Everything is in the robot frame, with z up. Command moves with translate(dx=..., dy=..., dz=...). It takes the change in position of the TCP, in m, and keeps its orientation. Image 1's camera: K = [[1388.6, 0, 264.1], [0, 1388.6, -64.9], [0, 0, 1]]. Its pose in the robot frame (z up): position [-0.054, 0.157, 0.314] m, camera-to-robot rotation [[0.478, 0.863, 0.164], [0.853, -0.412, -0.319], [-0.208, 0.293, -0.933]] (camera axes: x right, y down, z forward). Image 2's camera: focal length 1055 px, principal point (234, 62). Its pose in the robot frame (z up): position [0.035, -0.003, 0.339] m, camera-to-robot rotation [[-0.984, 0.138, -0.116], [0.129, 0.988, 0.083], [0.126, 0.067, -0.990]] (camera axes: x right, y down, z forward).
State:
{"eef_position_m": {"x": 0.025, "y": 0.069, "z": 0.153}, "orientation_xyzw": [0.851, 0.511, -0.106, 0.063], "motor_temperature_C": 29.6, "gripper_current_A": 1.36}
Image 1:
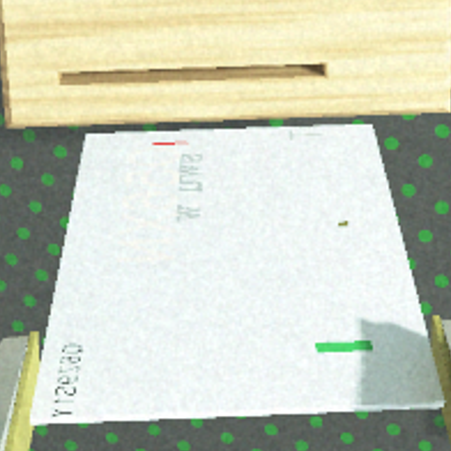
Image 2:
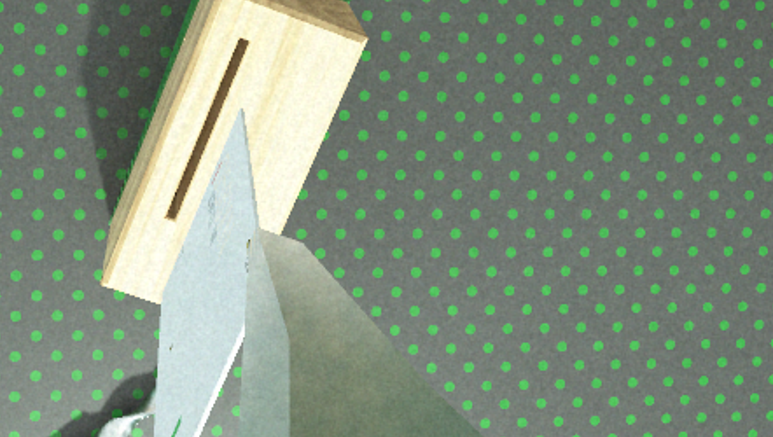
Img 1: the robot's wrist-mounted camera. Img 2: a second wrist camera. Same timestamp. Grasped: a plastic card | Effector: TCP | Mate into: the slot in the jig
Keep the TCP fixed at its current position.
translate(dx=0.000, dy=0.000, dz=0.000)

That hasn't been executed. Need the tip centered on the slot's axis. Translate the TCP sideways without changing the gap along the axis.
translate(dx=-0.002, dy=-0.007, dz=0.002)
